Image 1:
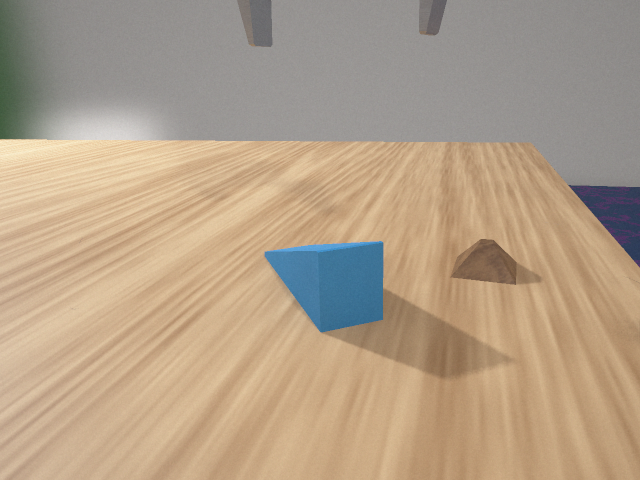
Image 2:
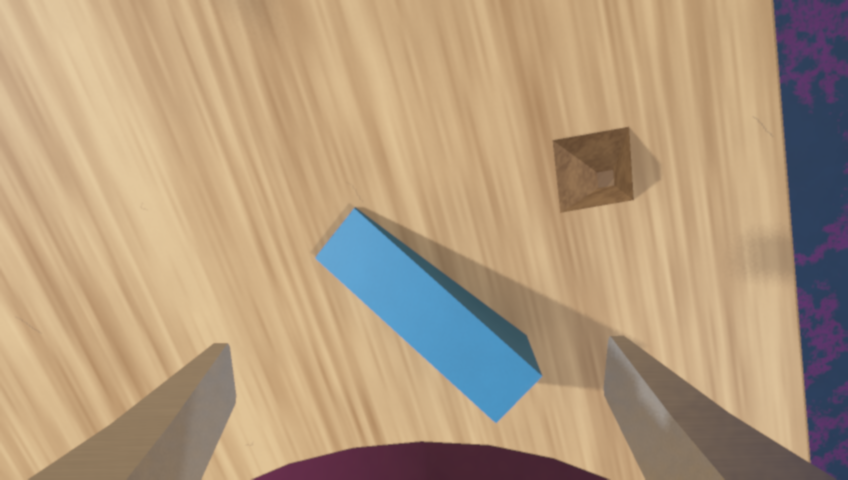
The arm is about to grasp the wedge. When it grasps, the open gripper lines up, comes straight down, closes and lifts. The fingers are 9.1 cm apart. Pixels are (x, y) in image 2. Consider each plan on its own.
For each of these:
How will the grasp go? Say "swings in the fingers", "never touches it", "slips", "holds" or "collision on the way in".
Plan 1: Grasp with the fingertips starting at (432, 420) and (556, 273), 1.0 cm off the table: holds
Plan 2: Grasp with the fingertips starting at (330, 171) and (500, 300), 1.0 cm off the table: collision on the way in
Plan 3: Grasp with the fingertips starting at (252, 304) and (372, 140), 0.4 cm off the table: never touches it
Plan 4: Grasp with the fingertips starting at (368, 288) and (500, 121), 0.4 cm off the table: collision on the way in
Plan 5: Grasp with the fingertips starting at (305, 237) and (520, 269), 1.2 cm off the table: slips
